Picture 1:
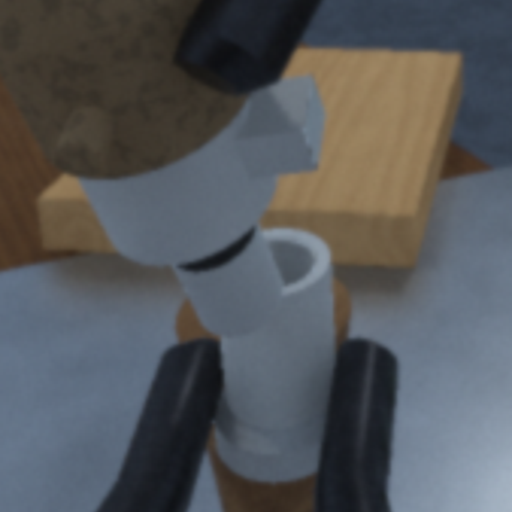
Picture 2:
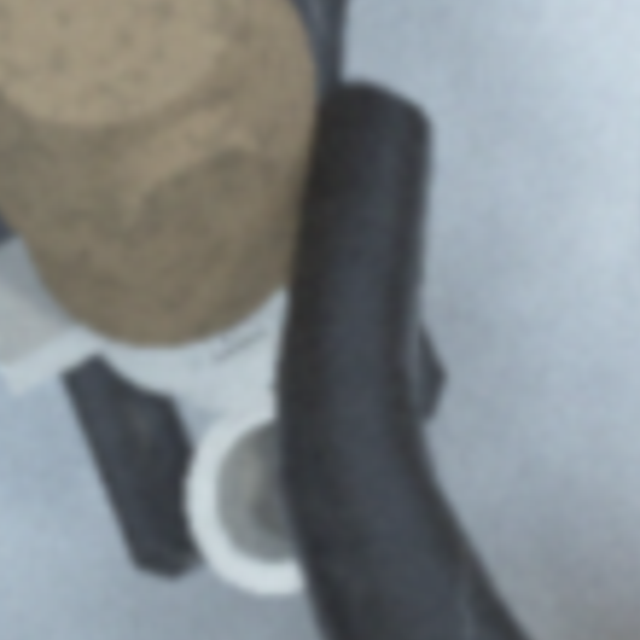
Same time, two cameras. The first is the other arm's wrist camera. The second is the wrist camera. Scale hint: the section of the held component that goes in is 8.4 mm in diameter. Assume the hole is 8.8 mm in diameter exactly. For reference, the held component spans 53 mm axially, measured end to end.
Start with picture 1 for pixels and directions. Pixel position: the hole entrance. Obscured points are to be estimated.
x=272, y=261
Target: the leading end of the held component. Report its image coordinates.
x=242, y=301
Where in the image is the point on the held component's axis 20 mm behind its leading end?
x=176, y=157
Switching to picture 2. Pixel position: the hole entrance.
x=276, y=490
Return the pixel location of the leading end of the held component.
x=226, y=347
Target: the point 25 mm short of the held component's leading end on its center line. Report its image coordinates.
x=180, y=205
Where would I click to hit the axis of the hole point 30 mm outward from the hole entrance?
x=214, y=534
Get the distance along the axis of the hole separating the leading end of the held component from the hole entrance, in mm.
2.2
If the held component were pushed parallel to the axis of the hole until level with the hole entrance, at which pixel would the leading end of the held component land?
x=230, y=346
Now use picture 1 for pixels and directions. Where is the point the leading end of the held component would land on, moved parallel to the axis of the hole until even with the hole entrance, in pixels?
x=243, y=320
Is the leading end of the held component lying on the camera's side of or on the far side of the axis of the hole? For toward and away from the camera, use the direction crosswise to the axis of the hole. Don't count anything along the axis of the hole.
Camera's side
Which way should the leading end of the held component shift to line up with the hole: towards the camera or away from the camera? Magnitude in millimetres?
9.0 mm away
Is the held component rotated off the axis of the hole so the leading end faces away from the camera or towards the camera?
Away
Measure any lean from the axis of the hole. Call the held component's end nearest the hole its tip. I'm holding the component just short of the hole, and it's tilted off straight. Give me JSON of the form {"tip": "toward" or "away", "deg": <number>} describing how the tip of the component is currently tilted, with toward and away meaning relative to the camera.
{"tip": "away", "deg": 14}
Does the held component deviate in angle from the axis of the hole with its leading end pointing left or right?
Right
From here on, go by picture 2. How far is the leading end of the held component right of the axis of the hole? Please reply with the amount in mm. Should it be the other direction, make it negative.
-3.8
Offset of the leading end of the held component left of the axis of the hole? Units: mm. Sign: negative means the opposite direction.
+3.8
